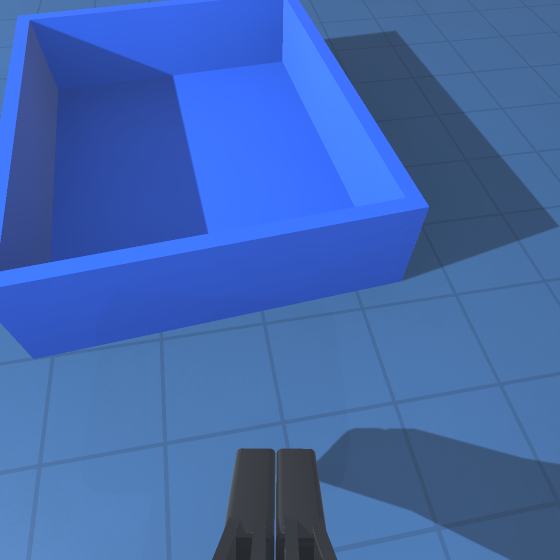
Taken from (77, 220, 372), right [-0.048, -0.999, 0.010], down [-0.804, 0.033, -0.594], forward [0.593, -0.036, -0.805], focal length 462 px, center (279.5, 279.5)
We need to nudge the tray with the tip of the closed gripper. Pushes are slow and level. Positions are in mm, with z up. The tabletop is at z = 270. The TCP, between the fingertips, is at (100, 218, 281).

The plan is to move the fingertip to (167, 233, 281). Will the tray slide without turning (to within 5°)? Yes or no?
Yes

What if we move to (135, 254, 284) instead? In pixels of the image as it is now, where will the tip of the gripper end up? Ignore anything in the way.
(111, 309)
